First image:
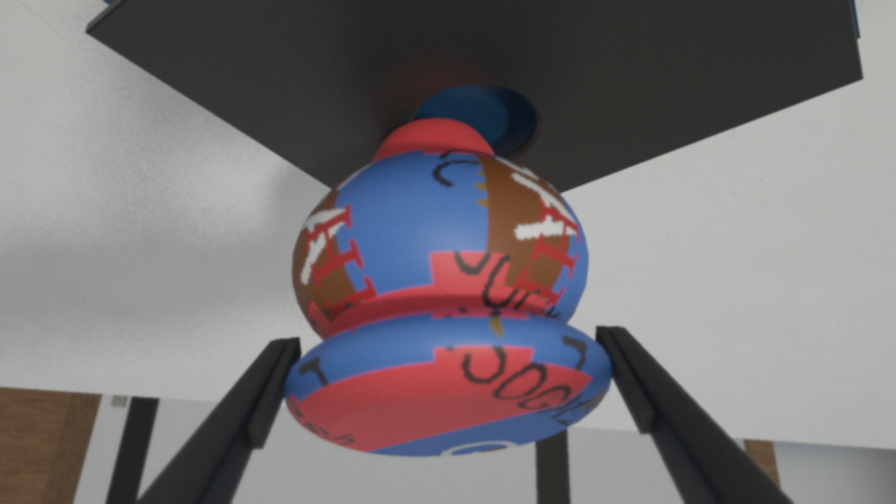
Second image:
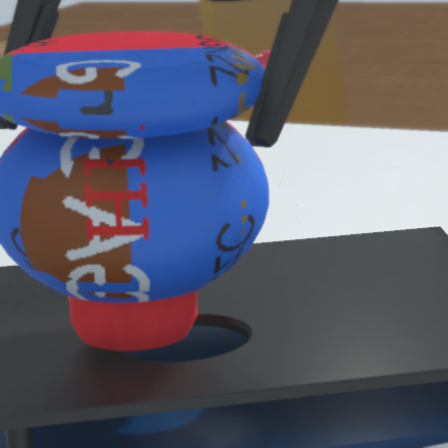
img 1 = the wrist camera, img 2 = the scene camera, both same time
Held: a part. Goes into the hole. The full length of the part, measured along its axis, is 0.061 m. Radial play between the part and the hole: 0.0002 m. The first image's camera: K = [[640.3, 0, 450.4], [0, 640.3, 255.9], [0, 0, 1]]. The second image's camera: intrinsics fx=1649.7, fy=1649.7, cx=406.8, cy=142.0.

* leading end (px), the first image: [433, 153]
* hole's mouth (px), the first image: [474, 131]
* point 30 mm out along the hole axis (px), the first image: [482, 253]
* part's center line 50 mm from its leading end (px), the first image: [447, 370]
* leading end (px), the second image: [134, 331]
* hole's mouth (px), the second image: [184, 336]
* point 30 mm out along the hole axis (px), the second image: [175, 201]
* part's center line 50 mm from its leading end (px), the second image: [126, 101]
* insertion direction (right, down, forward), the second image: [0.03, 0.97, 0.24]
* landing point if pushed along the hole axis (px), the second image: [135, 340]
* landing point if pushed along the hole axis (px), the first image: [432, 146]
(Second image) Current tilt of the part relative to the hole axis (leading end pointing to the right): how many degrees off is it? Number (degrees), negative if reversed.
-2
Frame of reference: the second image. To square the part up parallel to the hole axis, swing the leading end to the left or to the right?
right
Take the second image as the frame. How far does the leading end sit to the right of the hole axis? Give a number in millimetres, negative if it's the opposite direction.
-10.3
